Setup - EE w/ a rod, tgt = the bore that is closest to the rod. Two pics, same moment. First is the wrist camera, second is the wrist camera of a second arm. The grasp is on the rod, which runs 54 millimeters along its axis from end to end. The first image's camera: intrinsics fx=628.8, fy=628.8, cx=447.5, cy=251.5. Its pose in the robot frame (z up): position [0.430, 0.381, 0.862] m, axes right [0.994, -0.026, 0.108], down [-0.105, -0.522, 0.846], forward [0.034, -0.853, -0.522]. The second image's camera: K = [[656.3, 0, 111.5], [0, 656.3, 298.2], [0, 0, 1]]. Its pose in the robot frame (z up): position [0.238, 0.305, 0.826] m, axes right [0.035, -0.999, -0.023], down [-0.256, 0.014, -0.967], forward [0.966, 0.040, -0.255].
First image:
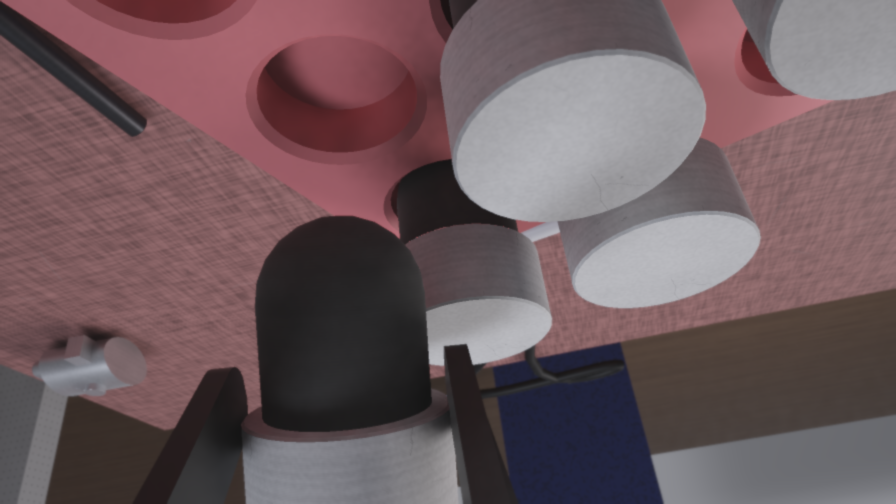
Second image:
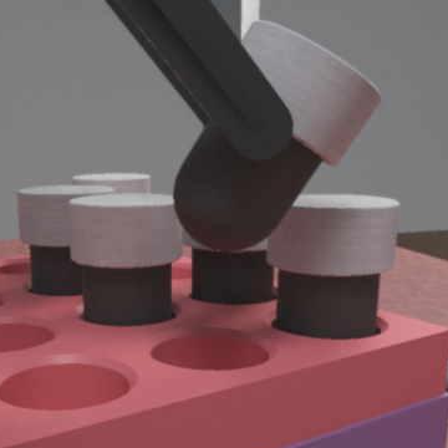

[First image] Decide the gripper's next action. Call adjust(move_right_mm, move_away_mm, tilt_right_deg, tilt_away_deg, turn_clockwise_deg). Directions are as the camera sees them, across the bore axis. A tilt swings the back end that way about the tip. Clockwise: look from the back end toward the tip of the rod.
adjust(0.9, 3.0, -3, -32, 0)
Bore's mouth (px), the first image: [338, 107]
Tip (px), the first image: [336, 216]
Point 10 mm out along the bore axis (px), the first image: [339, 143]
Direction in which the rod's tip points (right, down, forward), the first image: [-0.06, -1.00, -0.01]
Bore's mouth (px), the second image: [209, 346]
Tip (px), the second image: [199, 241]
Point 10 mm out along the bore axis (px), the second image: [209, 312]
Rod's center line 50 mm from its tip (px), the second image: [308, 73]
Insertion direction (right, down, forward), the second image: [0.02, 0.97, 0.25]
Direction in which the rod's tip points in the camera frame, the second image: [-0.51, 0.82, 0.28]
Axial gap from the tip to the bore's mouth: 30 mm
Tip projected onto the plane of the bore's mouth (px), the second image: [198, 347]
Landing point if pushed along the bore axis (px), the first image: [334, 96]
